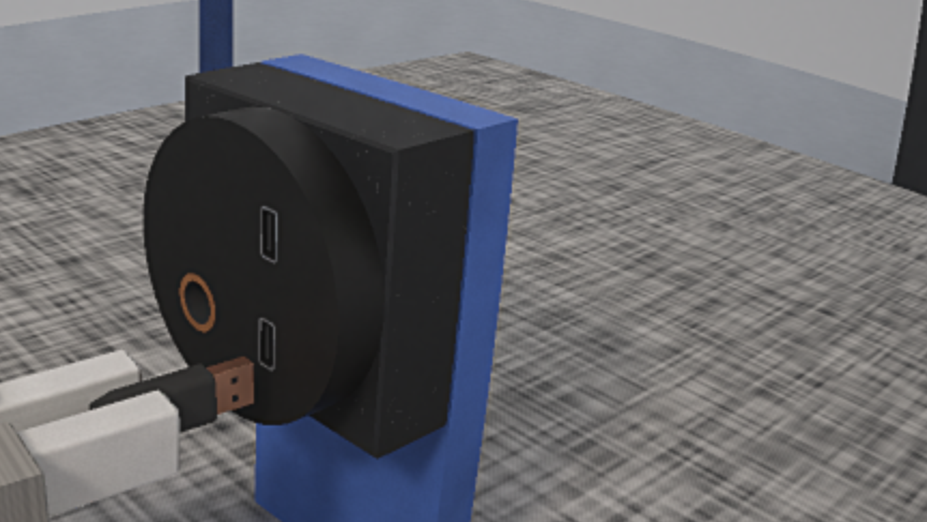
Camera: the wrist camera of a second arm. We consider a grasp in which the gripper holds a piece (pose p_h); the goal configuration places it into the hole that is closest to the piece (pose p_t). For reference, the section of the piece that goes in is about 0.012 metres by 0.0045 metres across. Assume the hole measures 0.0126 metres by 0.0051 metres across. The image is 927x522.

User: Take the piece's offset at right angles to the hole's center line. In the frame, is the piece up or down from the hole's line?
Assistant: It's down from the line in the frame.

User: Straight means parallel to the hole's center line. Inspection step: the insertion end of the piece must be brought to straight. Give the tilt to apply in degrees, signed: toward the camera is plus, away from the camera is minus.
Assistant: -7°

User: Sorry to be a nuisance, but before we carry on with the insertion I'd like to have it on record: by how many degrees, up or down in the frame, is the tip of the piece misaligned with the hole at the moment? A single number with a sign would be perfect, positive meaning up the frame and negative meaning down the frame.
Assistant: -3°

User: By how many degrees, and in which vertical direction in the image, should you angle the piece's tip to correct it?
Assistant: 3° up

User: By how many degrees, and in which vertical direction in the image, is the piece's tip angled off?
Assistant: 3° down

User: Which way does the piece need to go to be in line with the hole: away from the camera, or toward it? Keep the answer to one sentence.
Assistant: It needs to go toward the camera.
